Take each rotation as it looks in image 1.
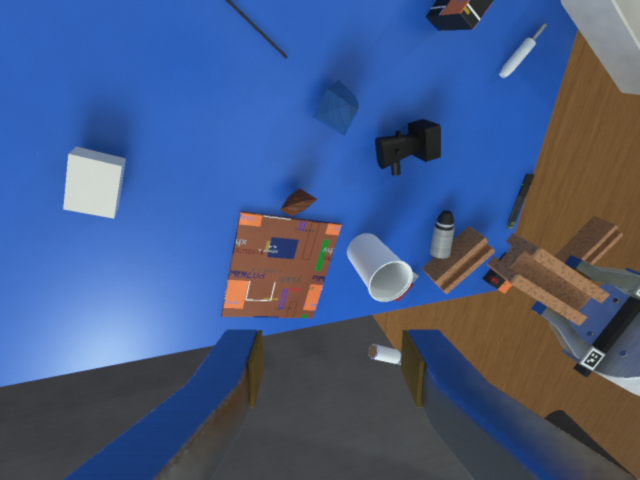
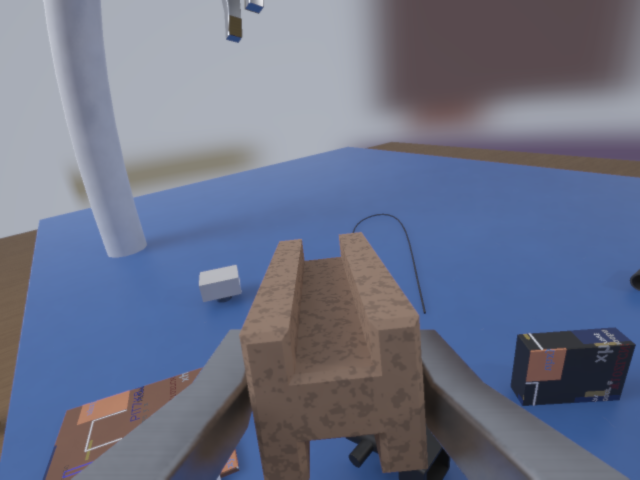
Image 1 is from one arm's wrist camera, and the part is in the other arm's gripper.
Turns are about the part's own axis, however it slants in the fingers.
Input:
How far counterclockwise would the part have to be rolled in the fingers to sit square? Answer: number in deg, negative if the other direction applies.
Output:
7
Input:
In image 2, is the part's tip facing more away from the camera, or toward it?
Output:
Away
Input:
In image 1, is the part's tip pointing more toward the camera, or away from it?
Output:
Toward
